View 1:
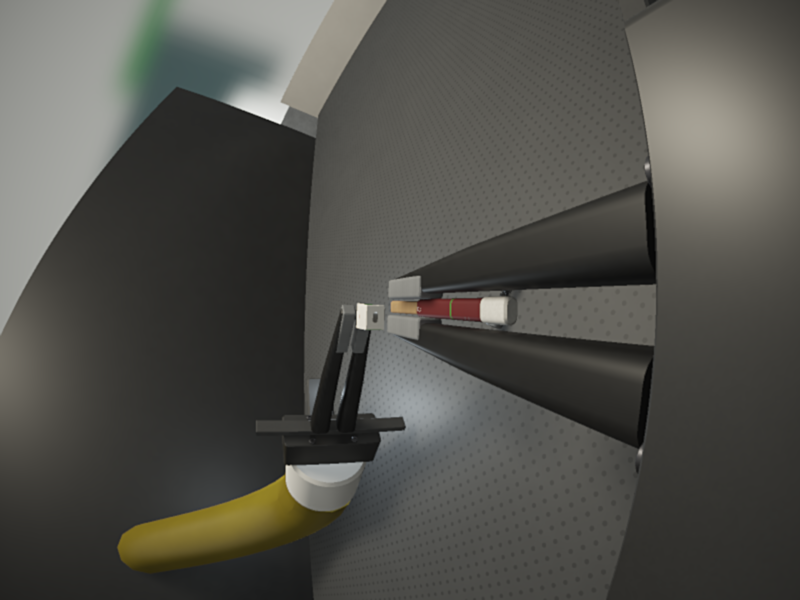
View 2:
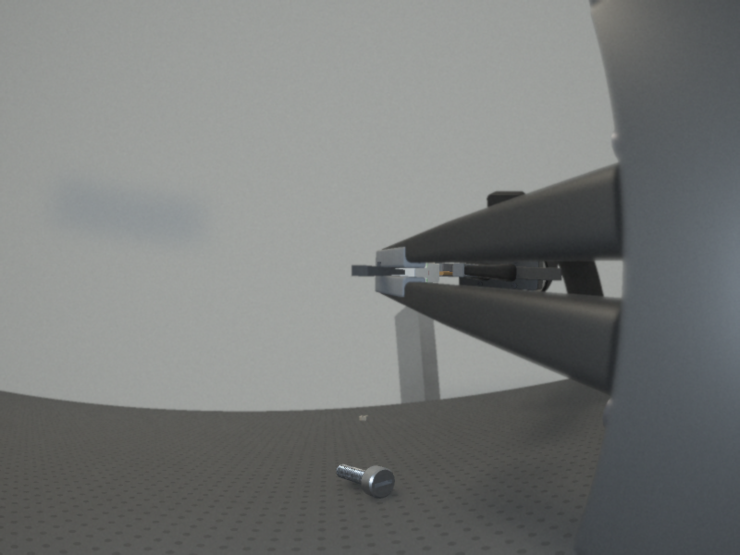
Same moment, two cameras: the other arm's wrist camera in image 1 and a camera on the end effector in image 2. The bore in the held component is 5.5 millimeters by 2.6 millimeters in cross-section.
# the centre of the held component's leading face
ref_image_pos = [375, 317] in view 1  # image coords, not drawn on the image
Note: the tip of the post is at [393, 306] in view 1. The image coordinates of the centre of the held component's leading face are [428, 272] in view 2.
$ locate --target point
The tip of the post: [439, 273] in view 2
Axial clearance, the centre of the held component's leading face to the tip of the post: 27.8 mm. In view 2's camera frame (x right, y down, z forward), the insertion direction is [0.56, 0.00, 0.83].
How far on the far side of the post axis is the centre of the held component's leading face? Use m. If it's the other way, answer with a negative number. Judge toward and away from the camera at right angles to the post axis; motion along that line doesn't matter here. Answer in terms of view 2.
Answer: -0.0057

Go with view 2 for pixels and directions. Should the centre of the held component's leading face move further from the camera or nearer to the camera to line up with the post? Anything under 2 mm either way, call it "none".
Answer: Further

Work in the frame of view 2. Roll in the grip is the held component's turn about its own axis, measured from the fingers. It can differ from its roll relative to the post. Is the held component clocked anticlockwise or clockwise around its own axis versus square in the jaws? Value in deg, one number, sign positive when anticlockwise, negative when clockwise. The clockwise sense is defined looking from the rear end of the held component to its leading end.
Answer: 0
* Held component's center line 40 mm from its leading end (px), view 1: [356, 315]
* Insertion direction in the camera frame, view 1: [0.33, -0.01, -0.94]
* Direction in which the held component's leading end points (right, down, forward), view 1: [0.33, 0.00, -0.94]
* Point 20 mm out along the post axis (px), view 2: [425, 272]
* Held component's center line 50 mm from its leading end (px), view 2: [375, 271]
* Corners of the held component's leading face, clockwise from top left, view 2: [418, 263], [439, 263], [439, 282], [417, 281]
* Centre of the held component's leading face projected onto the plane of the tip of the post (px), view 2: [448, 273]
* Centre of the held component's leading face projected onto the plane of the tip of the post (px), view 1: [392, 319]

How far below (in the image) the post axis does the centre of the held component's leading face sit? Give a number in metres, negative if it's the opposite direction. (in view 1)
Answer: 0.0057

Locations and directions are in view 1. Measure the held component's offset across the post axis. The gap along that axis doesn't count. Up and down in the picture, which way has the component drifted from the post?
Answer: Down
